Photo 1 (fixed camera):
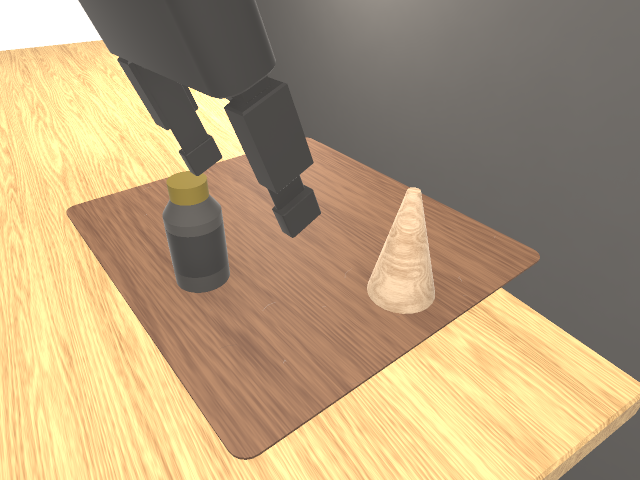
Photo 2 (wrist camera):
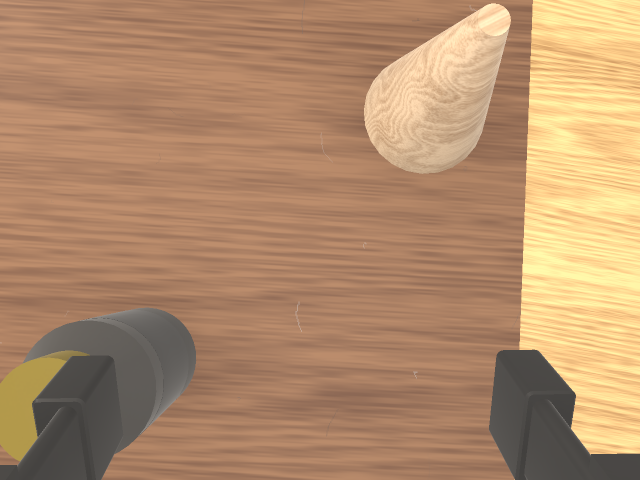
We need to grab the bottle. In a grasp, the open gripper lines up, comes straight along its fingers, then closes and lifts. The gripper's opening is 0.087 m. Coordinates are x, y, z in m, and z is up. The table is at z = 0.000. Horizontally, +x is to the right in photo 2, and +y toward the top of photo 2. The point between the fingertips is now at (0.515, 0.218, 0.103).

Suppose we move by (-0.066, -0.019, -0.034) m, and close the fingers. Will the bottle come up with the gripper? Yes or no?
Yes
